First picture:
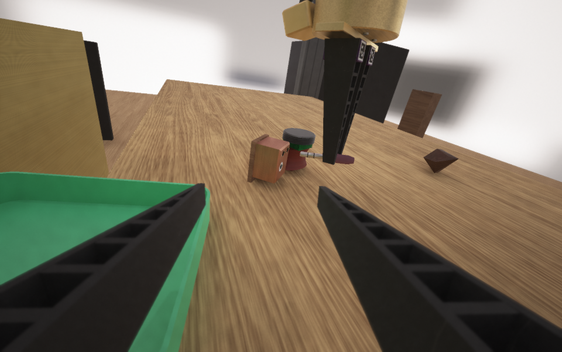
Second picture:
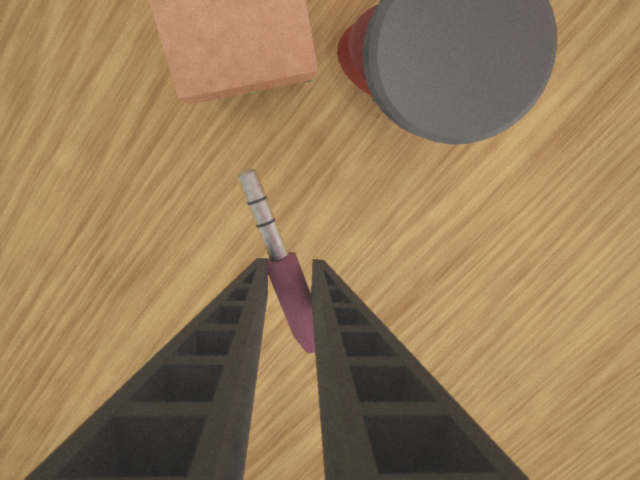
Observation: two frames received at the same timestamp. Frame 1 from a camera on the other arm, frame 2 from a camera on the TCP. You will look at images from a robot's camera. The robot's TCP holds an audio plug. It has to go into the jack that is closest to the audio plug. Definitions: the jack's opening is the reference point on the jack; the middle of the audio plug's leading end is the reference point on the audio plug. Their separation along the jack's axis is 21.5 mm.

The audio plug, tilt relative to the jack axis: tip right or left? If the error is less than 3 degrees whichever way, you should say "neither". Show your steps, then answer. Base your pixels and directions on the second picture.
Tip at (245, 170)
50 mm back along its center line: (300, 312)
If it were straight, that would be at (281, 310)
The difference has a component of 18.2 px right
At about 2.94 px/mm, that's 18.2 / 2.94 = 6.2 mm
Its rear end leans asin(6.2 / 50) = 7° that way, so its tip points left
Answer: left
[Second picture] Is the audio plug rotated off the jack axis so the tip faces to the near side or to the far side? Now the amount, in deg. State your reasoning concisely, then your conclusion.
If it were straight, the audio plug would be seen about 100° from end-on
It's seen about 93° from end-on
Its rear end leans 100 - 93 = 7° to the near side, so its tip points to the far side
Answer: 7 degrees to the far side
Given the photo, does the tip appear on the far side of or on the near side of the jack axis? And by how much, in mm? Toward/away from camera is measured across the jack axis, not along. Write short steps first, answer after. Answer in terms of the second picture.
The second picture: tip at (245, 170), jack at (229, 96)
The first picture: tip at (300, 153), jack at (283, 153)
Let g be the gap along the axis, d the offset away from the second picture's camera, and s the offset to the right in the second picture
s ≈ -1.0 mm
In the second picture it looks 21.5 mm out along the axis: 1.0 g = 21.5
In the first picture it looks -5.3 mm across the axis (down is positive): 0.98 d - 0.22 s = -5.3
Solving: g = 21.5 mm, d = -5.6 mm
Answer: 5.6 mm to the near side
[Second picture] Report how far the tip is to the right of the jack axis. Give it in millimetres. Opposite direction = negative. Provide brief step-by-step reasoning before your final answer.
Tip at (245, 170), jack at (229, 96)
Gap along the axis ≈ 21.5 mm
Pushed straight in, it lands at (226, 97)
Its miss has a component of 3.5 px left
Scale that way ≈ 3.47 px/mm
Offset = 3.5 / 3.47 = 1.0 mm
Answer: -1.0
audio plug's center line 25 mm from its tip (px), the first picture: (320, 156)
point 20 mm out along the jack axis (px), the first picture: (298, 157)
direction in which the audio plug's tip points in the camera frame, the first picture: [-0.98, -0.14, 0.16]
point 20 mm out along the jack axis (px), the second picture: (246, 162)
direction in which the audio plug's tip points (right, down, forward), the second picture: [-0.32, -0.91, -0.27]
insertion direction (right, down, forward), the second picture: [-0.18, -0.91, -0.36]
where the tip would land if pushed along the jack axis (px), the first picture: (283, 149)
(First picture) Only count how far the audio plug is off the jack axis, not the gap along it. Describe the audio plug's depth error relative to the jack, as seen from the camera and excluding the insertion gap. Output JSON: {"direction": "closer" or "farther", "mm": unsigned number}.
{"direction": "closer", "mm": 2.1}
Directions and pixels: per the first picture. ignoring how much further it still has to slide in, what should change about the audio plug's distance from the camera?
make it farther
